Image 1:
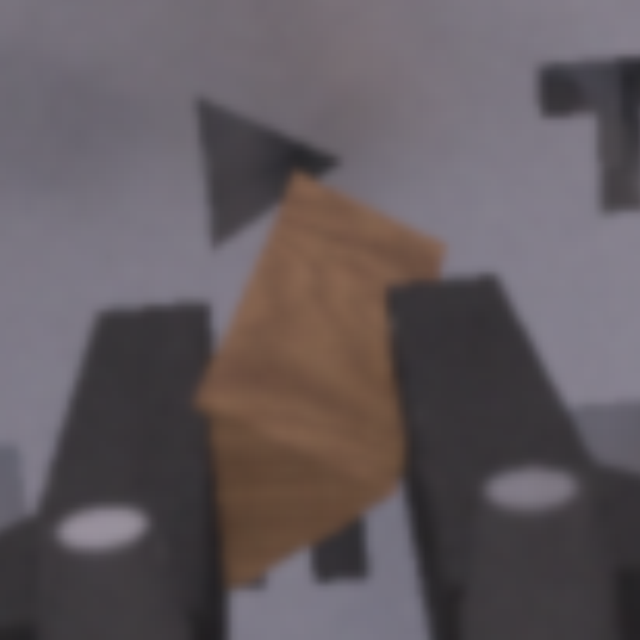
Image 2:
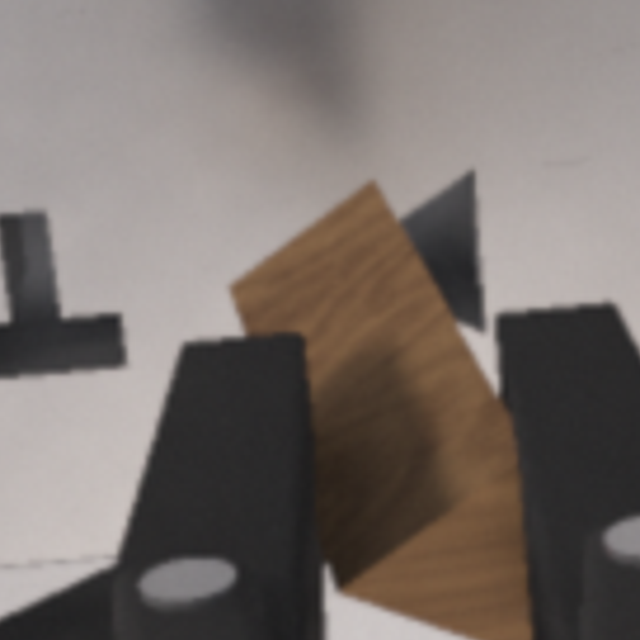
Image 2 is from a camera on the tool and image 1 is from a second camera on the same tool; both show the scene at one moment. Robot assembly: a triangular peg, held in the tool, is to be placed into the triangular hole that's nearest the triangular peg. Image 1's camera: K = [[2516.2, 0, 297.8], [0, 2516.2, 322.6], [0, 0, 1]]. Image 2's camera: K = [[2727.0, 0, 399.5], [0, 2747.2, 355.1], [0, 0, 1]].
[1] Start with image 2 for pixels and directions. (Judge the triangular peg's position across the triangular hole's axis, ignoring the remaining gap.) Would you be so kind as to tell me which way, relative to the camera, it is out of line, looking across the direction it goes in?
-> Toward the camera
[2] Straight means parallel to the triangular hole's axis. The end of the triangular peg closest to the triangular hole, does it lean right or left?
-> It leans left.
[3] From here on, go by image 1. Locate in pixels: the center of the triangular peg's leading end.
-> (351, 249)
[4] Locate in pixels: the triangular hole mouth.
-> (250, 169)
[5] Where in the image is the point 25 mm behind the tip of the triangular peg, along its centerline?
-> (317, 352)
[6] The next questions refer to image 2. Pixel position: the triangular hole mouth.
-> (430, 257)
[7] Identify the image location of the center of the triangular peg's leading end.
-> (330, 271)
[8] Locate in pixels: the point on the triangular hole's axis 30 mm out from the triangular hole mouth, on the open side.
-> (448, 396)
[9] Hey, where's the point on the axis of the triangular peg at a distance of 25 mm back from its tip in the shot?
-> (389, 396)
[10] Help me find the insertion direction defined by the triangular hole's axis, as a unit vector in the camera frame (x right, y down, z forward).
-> [-0.03, -0.35, 0.94]
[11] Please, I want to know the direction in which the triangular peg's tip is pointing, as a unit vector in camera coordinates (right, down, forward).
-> [-0.18, -0.35, 0.92]
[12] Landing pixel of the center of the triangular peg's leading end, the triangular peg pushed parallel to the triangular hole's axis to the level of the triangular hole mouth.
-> (329, 220)
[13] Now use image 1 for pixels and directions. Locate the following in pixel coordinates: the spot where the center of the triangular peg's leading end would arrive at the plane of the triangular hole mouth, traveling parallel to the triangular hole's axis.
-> (343, 204)
